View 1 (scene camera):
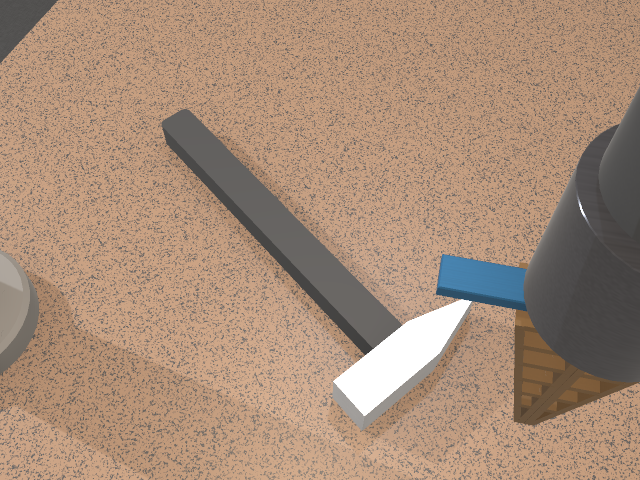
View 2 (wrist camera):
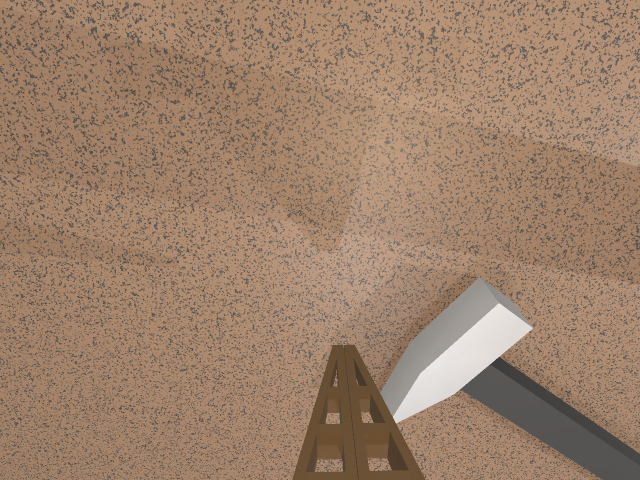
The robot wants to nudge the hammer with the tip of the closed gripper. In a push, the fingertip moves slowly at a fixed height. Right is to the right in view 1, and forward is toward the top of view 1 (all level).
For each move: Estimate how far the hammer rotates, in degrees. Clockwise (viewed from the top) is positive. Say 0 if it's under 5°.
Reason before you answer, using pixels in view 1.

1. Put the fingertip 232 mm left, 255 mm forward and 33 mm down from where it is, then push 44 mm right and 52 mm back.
Center of mass: (381, 343)
Path: (135, 85) to (190, 141)
The line of the push goes through the center of mass.
That leaves almost no lever to turn it.
Answer: 0
